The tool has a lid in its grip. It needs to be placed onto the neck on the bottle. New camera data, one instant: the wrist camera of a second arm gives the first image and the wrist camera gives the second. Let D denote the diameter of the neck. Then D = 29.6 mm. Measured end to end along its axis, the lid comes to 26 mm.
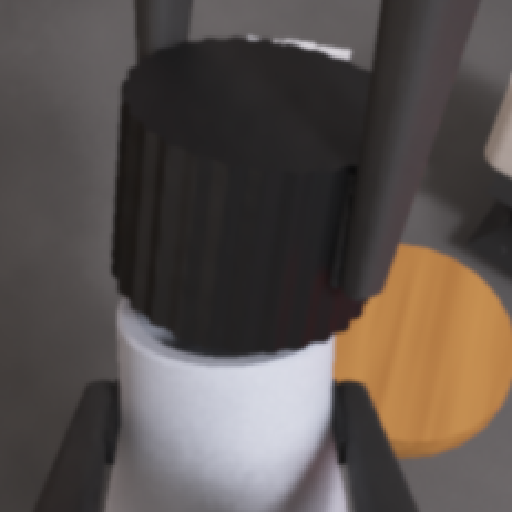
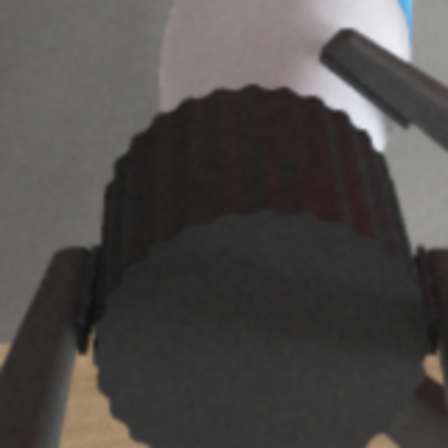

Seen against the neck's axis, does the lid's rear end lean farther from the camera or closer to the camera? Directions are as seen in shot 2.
closer

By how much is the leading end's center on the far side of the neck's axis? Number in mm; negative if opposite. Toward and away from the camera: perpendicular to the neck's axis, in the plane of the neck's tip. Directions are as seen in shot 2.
-2.7

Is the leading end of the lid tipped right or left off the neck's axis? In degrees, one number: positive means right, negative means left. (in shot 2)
-9.3
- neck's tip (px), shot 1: (226,308)
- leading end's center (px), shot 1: (241,269)
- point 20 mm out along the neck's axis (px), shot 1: (226,173)
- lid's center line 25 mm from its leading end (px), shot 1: (264,105)
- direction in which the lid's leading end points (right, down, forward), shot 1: [-0.11, 0.83, 0.55]
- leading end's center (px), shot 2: (250,213)
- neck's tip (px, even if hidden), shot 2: (256,209)
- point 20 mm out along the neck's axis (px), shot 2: (236,308)
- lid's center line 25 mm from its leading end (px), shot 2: (263,346)
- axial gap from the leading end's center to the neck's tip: 5.1 mm
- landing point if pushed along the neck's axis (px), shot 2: (255,190)
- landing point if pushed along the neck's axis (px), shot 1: (241,301)
